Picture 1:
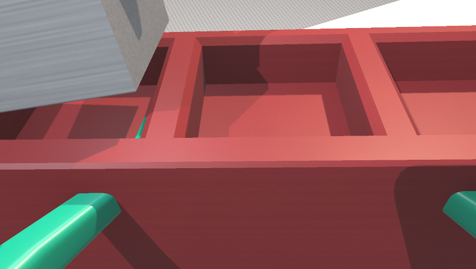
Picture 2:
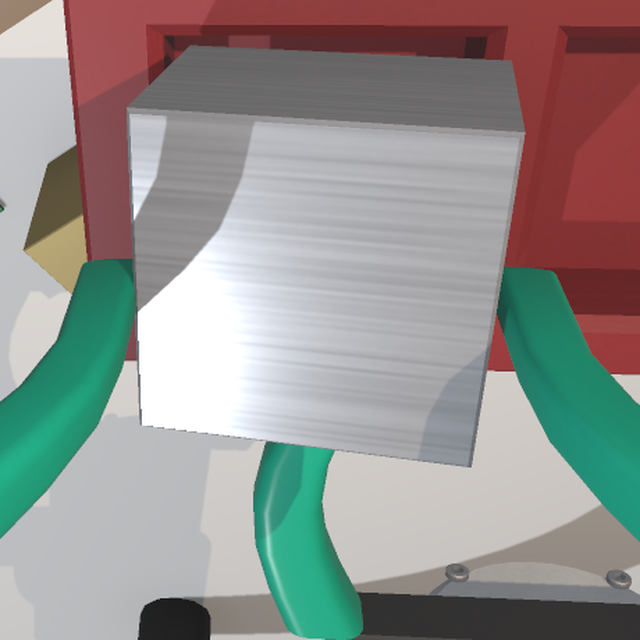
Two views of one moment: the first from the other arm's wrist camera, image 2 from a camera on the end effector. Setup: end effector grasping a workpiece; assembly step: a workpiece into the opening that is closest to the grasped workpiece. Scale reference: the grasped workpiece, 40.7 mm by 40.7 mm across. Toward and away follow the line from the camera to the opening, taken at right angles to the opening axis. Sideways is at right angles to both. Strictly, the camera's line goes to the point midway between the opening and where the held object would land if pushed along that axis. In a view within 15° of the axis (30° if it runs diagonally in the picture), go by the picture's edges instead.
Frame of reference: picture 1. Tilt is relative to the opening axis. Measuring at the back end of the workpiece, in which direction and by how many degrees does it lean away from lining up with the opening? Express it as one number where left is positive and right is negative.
+6°

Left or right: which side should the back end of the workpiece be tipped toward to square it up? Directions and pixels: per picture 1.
Right

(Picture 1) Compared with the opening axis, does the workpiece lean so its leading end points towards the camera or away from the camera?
Towards

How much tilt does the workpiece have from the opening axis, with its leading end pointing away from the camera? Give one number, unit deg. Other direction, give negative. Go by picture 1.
-8
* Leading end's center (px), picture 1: (81, 64)
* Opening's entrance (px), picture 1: (76, 81)
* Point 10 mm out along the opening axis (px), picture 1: (64, 47)
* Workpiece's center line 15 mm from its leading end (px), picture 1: (55, 7)
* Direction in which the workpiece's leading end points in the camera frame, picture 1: [0.19, 0.79, 0.58]
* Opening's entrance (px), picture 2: (316, 189)
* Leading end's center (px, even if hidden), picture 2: (336, 201)
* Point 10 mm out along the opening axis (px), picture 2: (318, 222)
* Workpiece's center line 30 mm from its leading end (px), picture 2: (307, 298)
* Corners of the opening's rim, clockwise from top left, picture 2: (161, 39), (490, 41), (449, 318), (172, 311)
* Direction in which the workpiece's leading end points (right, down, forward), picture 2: [0.22, -0.48, 0.85]
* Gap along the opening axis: 5 mm
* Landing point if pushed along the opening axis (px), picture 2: (334, 186)
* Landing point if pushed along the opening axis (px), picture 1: (86, 79)
